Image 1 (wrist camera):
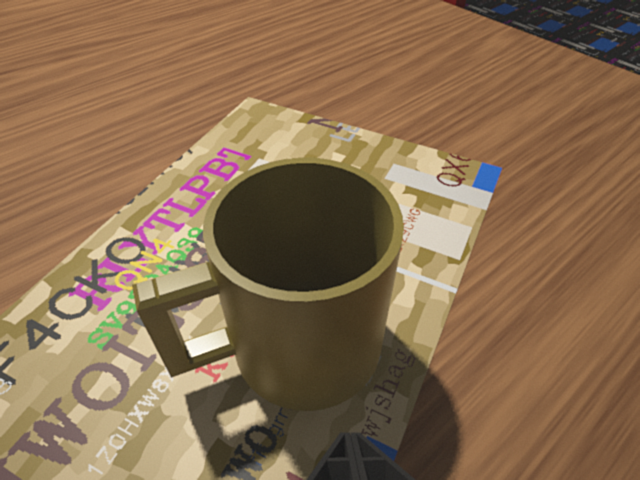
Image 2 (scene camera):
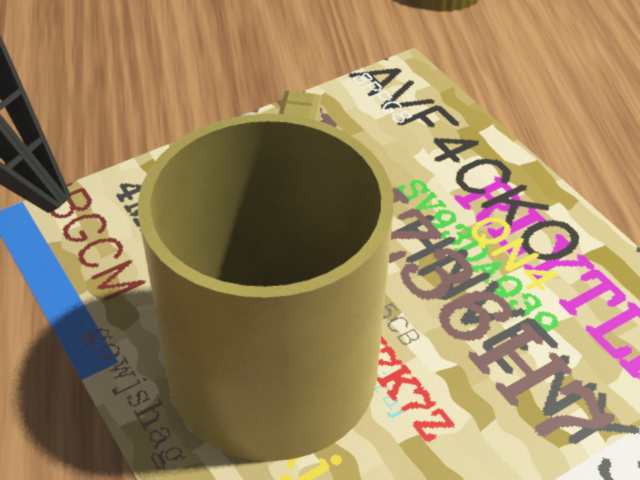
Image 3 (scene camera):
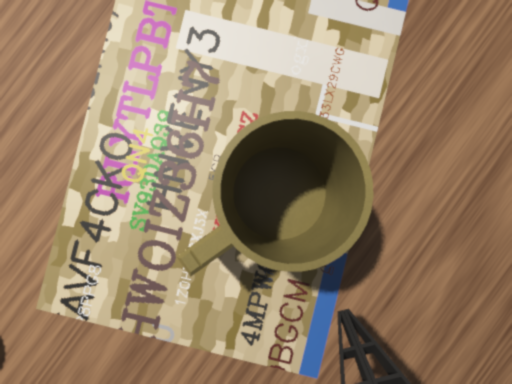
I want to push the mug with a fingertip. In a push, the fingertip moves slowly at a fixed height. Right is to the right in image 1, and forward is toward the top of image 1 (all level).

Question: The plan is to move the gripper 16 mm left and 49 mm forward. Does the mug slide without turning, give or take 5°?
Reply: Yes
